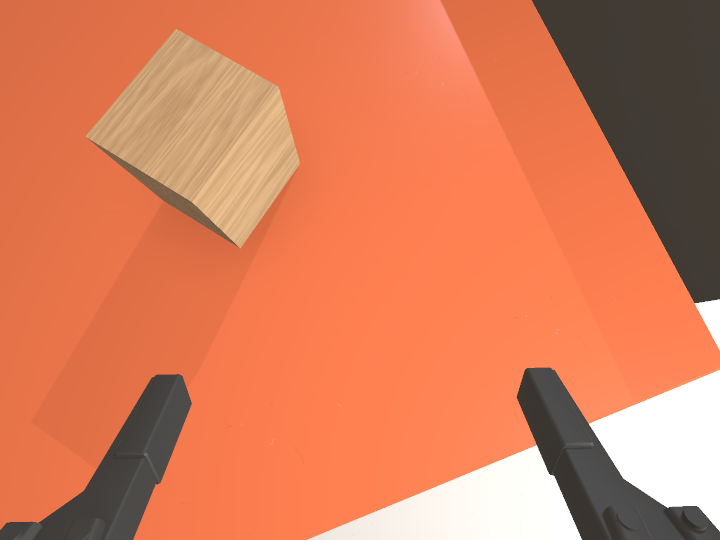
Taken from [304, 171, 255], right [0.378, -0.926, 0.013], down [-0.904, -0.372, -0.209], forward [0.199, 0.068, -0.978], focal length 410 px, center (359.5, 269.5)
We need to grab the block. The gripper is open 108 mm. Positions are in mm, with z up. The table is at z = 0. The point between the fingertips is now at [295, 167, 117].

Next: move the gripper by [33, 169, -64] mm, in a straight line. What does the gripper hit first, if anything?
The block
